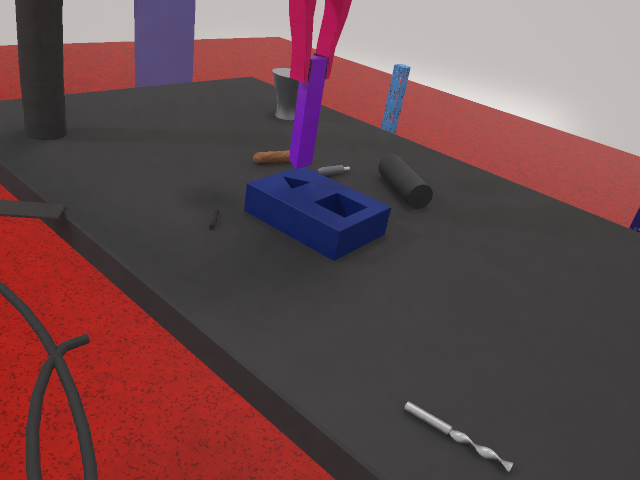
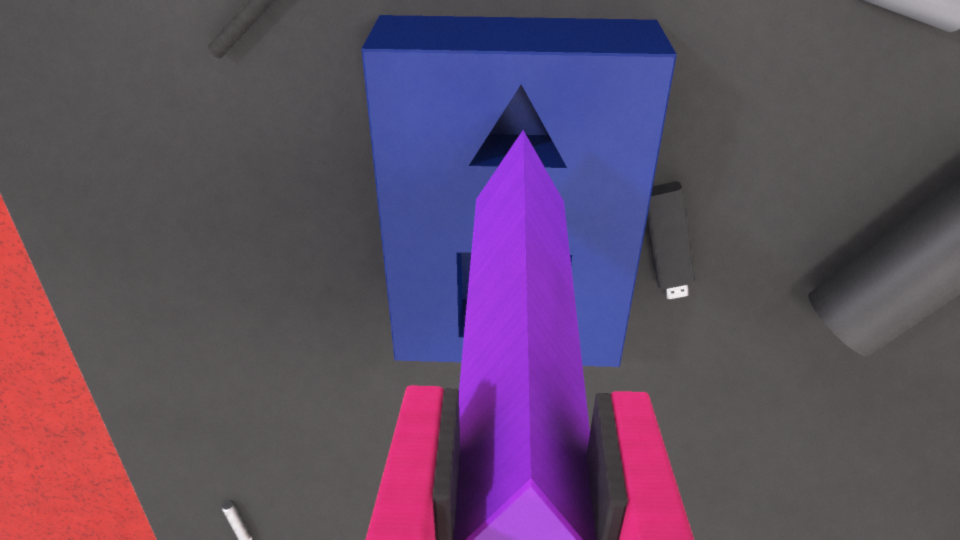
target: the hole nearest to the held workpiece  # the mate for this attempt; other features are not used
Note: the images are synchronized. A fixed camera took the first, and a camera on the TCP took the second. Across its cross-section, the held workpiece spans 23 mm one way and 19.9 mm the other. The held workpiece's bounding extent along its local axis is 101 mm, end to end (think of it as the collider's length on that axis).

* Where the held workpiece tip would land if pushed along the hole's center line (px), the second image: (520, 143)
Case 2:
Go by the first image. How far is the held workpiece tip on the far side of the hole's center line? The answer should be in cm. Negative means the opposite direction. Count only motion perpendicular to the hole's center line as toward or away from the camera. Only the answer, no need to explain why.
-0.02
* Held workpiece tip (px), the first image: (298, 164)
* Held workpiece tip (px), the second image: (520, 176)
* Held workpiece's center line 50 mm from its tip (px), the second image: (522, 301)
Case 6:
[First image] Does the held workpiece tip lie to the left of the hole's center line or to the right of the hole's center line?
Right
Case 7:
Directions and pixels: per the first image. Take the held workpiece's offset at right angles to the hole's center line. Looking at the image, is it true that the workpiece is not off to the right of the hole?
No
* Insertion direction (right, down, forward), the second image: [0.03, -0.60, 0.80]
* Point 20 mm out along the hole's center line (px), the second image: (519, 175)
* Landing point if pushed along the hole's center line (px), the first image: (296, 182)
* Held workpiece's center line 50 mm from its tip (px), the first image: (306, 114)
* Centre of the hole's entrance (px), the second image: (518, 140)
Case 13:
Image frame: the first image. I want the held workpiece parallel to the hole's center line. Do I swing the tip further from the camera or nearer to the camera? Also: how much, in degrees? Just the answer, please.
Nearer, 0.1°
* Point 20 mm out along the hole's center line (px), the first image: (298, 163)
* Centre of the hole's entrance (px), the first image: (295, 182)
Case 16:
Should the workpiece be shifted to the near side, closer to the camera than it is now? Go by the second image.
Yes
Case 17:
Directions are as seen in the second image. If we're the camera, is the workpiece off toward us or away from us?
away from us
